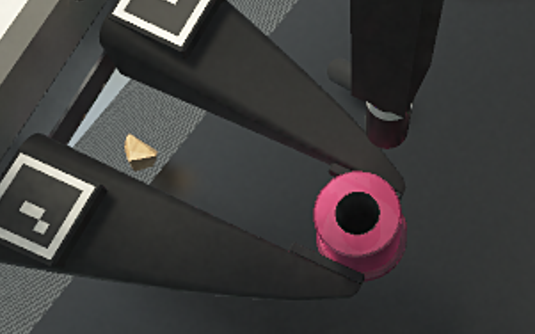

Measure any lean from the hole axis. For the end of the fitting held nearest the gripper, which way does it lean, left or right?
right
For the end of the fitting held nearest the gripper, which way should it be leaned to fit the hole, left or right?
left
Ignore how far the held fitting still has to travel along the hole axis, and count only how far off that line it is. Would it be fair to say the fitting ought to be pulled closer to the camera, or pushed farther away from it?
pulled
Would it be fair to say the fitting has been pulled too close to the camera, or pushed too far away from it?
pushed
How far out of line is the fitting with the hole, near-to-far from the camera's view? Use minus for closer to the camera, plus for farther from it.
+9 mm
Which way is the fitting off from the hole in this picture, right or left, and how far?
Right, 7 mm
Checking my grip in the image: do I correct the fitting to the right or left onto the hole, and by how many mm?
Left, 7 mm
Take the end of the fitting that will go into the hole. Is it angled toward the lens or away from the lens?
Toward the lens
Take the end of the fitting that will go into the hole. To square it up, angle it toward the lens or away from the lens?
Away from the lens
